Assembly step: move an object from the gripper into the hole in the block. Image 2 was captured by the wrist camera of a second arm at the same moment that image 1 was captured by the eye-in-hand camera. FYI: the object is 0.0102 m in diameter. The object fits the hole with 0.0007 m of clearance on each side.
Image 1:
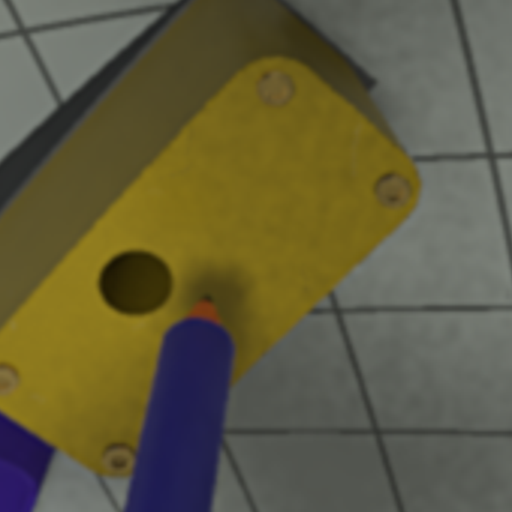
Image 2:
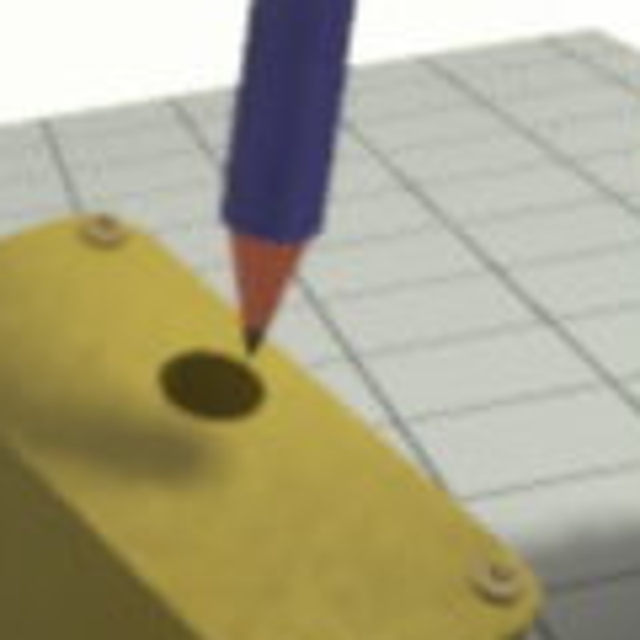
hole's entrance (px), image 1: (135, 283)
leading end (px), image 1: (207, 297)
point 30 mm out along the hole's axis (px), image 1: (144, 373)
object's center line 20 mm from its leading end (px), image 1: (194, 368)
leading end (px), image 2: (250, 354)
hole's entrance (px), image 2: (211, 385)
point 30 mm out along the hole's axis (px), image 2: (262, 152)
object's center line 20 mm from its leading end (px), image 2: (278, 171)
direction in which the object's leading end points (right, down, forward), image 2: [-0.13, 0.88, 0.46]
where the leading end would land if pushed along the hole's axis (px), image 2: (228, 452)
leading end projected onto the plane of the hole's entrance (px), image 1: (200, 262)
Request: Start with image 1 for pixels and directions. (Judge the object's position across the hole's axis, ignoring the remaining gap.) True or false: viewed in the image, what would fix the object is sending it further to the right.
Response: False
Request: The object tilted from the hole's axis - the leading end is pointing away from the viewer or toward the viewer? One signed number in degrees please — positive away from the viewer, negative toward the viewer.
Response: -3
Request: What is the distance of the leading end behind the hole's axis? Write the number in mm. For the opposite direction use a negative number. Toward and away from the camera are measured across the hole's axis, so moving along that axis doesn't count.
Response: -2.1
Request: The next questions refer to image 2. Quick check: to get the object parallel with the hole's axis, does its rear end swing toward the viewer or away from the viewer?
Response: toward
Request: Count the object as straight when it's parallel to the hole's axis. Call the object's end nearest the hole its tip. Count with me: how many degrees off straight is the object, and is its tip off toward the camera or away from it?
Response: 10 degrees, toward the camera.
